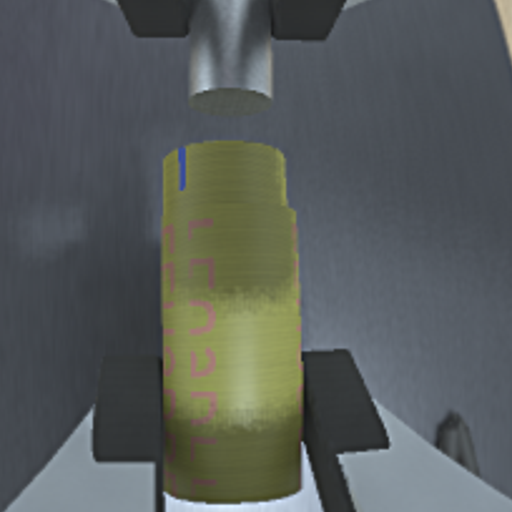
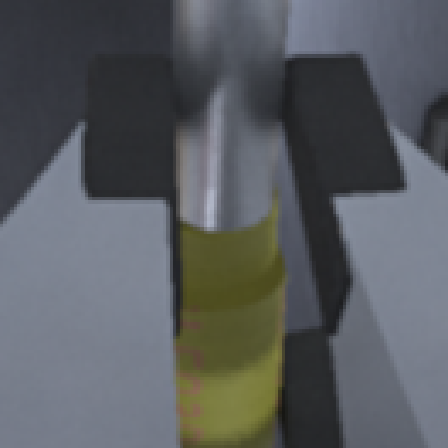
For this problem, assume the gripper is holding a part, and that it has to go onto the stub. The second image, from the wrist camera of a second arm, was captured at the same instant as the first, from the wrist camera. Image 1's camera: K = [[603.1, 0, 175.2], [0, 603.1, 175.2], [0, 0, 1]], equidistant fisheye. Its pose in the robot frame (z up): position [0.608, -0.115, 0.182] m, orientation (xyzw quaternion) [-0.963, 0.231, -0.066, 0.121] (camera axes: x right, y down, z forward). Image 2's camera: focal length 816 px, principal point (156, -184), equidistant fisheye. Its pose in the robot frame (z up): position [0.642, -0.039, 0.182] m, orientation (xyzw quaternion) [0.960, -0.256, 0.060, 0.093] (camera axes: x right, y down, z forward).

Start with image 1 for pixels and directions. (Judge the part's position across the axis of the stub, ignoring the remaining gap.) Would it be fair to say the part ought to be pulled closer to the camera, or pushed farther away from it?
pulled
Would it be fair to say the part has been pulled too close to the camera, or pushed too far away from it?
pushed
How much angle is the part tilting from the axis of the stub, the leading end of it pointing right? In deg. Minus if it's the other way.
-2.7
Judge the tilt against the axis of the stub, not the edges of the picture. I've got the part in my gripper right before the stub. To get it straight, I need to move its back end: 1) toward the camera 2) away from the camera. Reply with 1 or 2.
2
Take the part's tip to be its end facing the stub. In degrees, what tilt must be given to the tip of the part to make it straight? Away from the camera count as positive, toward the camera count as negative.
-2.5°
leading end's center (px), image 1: (223, 159)
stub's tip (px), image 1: (230, 103)
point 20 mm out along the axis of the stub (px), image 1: (227, 257)
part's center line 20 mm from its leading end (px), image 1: (227, 302)
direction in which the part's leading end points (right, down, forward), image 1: [-0.01, -0.96, 0.27]
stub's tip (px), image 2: (221, 198)
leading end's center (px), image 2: (206, 191)
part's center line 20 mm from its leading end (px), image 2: (208, 309)
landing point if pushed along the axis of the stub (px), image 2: (208, 155)
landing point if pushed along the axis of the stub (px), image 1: (224, 122)
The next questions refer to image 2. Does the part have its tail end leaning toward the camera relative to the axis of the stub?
yes
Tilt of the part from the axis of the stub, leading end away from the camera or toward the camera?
away
